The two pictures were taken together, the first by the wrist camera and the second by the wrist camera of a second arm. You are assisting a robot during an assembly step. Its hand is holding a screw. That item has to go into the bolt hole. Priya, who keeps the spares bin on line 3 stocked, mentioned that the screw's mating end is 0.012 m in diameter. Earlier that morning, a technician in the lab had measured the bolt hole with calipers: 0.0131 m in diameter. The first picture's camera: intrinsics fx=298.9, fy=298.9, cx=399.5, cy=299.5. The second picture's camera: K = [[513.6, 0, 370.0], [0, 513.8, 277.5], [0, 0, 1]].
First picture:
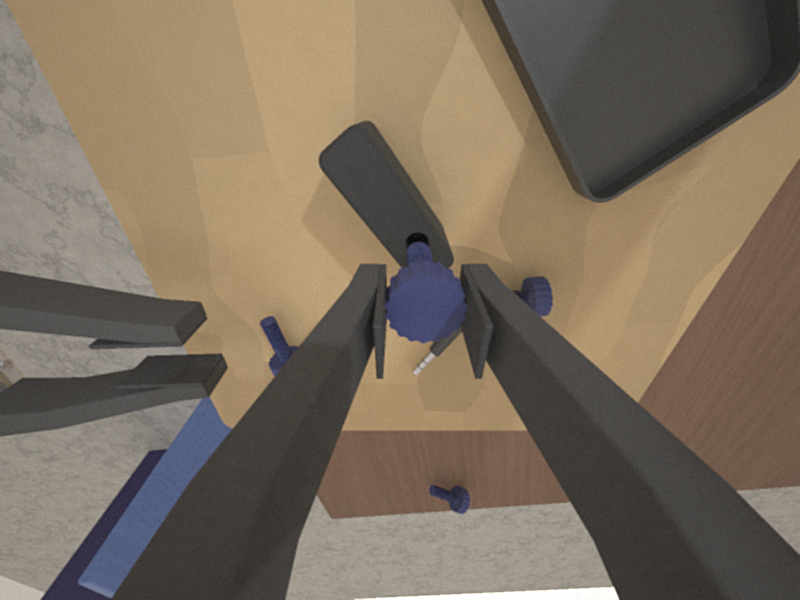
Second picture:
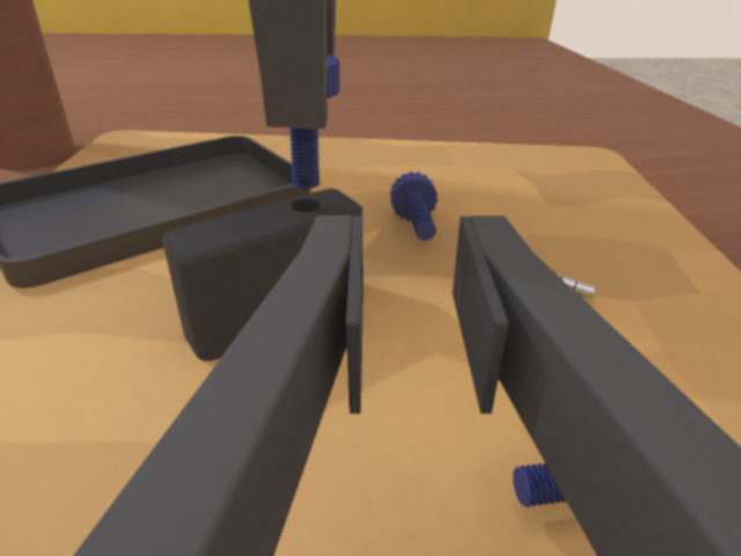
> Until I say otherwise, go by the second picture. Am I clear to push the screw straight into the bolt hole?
Yes. It's lined up and straight, so guide it straight in.
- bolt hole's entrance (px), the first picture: (417, 244)
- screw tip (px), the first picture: (418, 253)
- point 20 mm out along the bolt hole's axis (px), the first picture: (419, 261)
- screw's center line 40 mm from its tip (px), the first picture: (424, 297)
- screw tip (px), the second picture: (306, 183)
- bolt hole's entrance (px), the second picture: (306, 205)
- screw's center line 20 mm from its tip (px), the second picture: (304, 137)
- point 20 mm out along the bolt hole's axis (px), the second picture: (304, 161)
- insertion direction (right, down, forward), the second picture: [-0.03, 0.82, 0.57]
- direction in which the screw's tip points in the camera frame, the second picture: [-0.03, 0.82, 0.57]
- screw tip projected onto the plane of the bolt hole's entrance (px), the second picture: (307, 205)
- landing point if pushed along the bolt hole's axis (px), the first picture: (417, 245)
